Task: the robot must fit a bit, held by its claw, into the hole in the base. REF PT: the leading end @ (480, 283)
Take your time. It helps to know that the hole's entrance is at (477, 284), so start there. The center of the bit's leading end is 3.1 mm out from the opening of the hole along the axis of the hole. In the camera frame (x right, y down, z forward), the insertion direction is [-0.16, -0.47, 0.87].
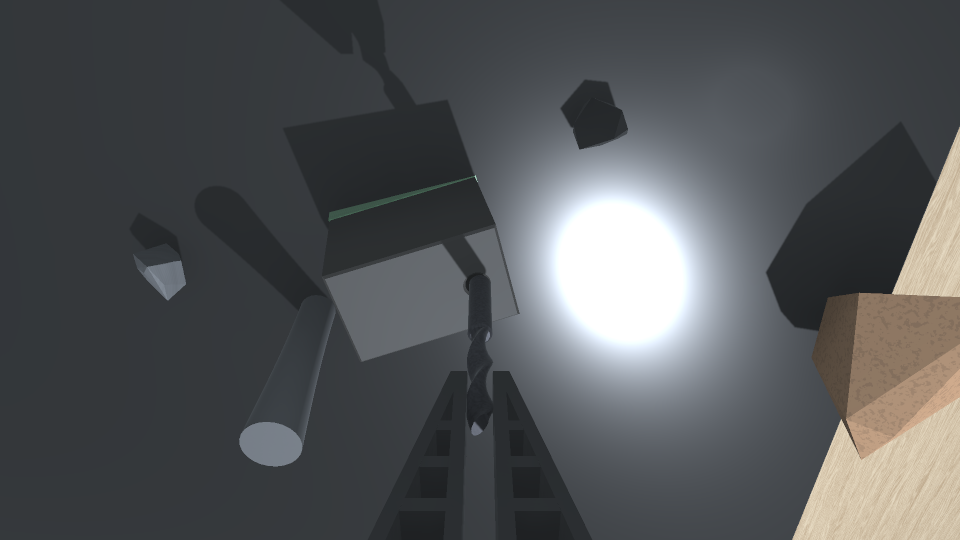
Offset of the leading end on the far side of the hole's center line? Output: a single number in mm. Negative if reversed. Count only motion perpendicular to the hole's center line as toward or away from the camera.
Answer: -2

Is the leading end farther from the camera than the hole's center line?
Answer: no

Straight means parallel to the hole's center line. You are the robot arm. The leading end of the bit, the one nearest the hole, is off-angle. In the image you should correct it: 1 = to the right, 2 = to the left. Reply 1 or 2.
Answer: 2

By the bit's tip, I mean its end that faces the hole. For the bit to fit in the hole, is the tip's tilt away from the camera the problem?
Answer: Yes

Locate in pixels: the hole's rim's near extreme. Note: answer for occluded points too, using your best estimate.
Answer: (474, 275)

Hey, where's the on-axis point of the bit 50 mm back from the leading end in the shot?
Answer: (480, 377)

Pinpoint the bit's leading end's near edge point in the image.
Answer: (477, 276)

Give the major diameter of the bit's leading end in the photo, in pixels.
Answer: 17 px

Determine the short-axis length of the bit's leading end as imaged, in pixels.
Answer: 15 px

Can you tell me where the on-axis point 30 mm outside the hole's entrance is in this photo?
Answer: (492, 334)

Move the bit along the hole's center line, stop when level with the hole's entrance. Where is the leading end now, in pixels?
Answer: (478, 279)

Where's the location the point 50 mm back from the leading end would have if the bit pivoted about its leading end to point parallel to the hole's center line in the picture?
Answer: (509, 376)

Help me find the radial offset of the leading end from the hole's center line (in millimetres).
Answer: 2 mm
